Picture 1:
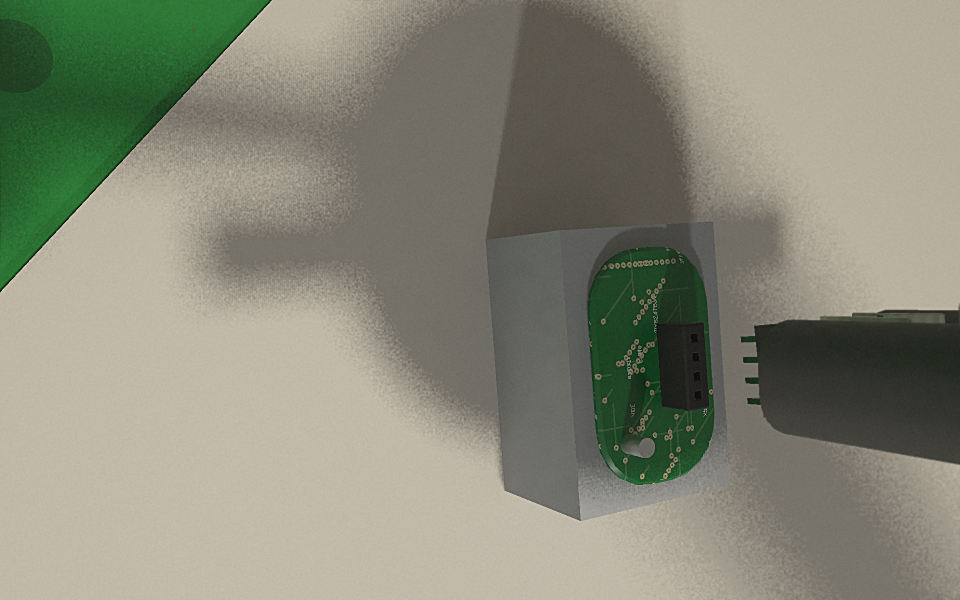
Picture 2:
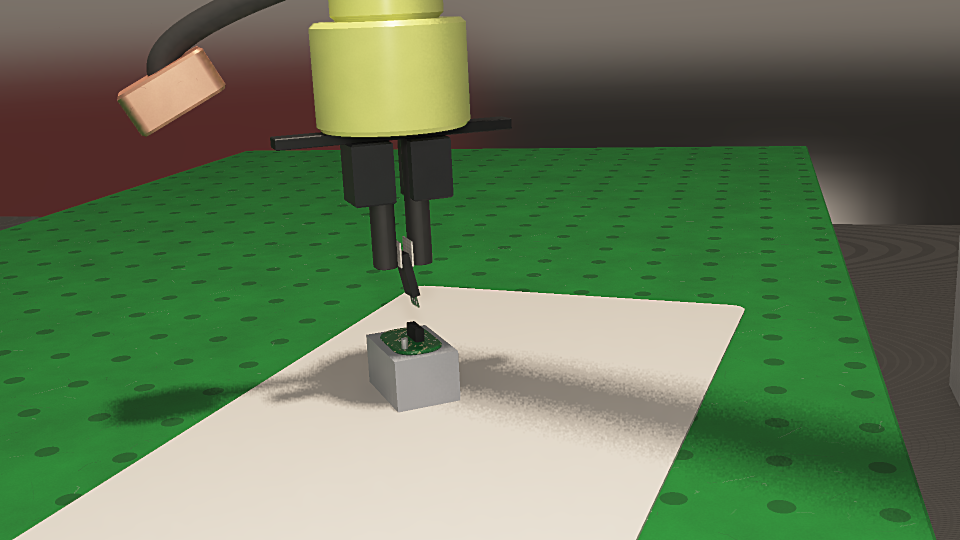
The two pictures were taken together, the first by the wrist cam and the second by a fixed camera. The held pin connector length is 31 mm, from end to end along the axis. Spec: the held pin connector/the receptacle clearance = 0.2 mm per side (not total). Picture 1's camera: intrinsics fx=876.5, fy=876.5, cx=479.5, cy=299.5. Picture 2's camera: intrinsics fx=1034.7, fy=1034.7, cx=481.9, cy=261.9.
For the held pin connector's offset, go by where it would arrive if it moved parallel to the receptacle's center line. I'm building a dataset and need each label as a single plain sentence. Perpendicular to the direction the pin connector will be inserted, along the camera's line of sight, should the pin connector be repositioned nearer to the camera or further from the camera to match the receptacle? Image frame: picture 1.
It should be repositioned nearer to the camera.

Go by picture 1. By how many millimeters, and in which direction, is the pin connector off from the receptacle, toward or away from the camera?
1.3 mm away from the camera

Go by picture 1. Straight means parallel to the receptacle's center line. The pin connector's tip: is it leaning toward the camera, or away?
away

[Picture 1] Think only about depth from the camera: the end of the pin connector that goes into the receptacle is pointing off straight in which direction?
Away from the camera

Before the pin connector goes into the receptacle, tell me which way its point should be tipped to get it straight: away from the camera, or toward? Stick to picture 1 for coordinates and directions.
Toward

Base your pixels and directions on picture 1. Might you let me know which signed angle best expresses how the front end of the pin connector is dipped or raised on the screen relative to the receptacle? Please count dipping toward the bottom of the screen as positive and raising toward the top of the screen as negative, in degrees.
+3.0°

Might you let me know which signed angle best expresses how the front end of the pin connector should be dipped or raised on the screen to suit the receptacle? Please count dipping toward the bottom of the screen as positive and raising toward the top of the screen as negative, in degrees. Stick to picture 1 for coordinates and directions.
-3.0°
